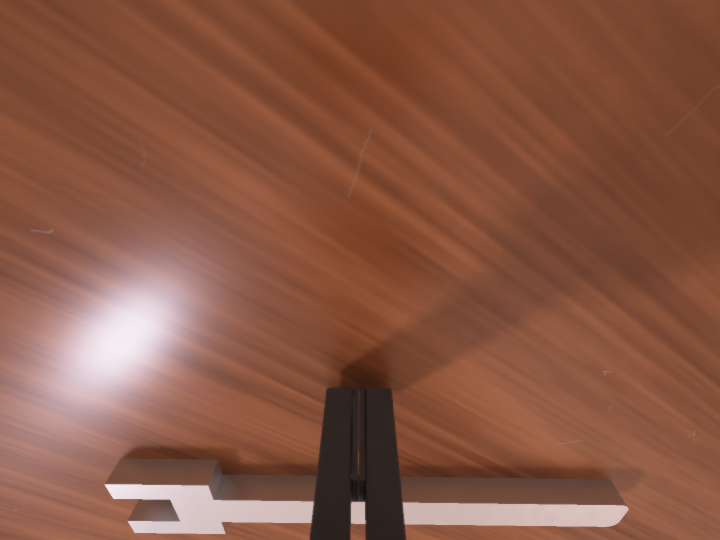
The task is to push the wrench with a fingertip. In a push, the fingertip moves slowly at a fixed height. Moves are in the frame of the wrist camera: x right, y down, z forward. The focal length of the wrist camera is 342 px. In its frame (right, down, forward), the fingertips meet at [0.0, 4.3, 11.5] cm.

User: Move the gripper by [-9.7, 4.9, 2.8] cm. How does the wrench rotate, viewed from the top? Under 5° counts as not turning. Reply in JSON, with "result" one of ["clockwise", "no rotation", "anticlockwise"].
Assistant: {"result": "anticlockwise"}
